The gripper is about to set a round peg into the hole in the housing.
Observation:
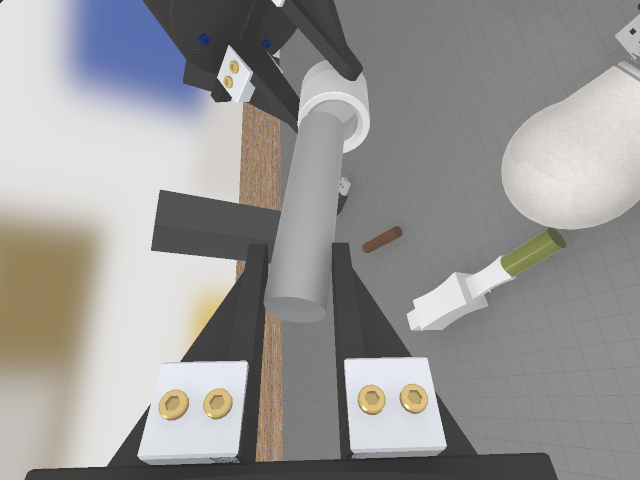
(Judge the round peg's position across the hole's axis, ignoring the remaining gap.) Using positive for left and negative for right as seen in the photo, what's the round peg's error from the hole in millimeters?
+4.5 mm

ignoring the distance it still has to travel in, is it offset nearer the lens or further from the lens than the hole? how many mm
nearer the lens, 1.1 mm

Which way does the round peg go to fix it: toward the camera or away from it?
Away from the camera, 1.1 mm.

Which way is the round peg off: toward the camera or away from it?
Toward the camera, 1.1 mm.

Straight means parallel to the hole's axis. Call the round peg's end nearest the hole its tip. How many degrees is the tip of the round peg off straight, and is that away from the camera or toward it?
4°, toward the camera

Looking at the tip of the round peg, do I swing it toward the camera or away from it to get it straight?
Away

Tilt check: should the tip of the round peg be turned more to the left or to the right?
left
